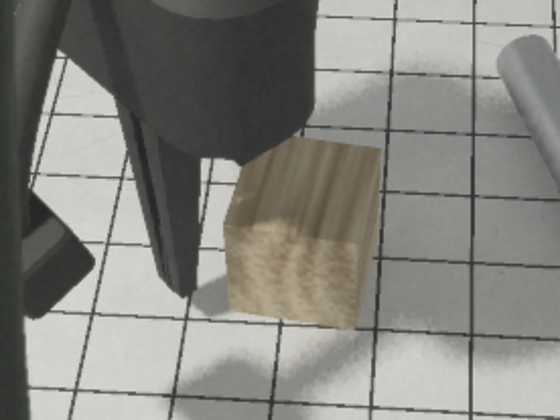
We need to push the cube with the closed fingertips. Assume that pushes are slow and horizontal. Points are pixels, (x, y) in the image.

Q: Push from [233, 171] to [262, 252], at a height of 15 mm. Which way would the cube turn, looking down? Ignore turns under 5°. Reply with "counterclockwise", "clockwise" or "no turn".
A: counterclockwise
